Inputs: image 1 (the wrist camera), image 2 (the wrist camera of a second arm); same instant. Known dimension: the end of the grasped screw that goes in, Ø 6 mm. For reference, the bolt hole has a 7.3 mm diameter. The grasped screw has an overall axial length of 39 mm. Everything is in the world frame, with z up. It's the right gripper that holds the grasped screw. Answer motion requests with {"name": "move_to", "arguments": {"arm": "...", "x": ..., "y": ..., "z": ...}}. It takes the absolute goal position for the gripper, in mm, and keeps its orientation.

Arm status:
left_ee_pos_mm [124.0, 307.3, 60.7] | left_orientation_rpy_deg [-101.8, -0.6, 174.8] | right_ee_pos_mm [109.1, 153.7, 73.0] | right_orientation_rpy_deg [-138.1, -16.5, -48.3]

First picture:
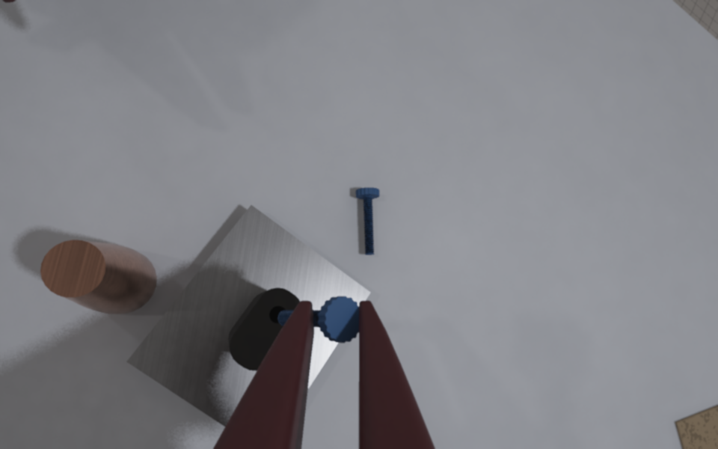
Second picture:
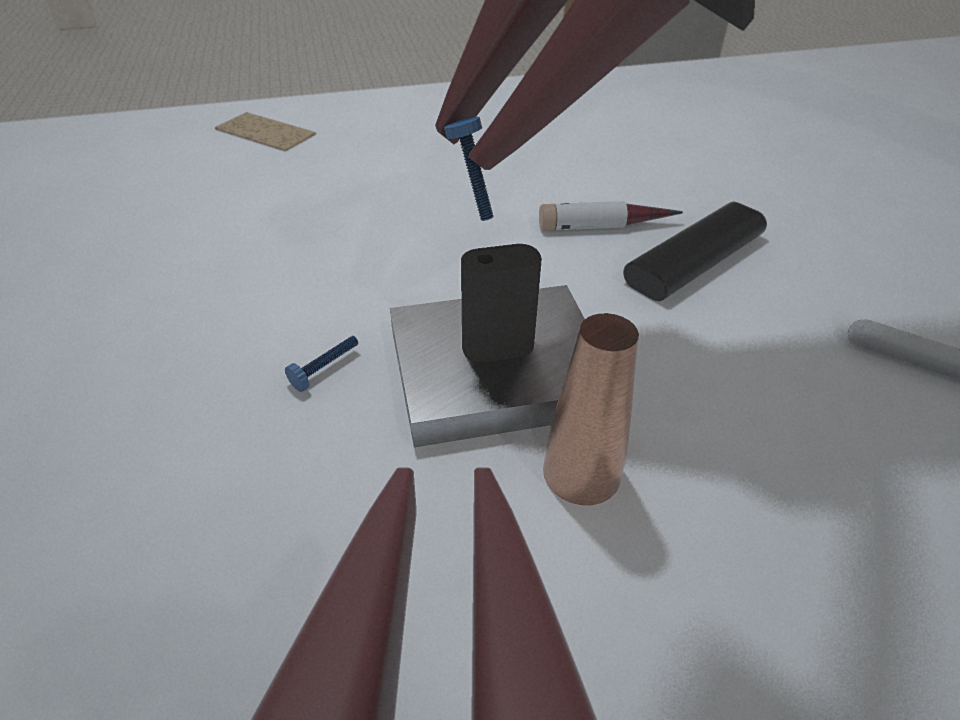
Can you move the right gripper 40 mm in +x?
{"name": "move_to", "arguments": {"arm": "right", "x": 149.1, "y": 153.7, "z": 73.0}}

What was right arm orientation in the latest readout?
[-138.1, -16.5, -48.3]
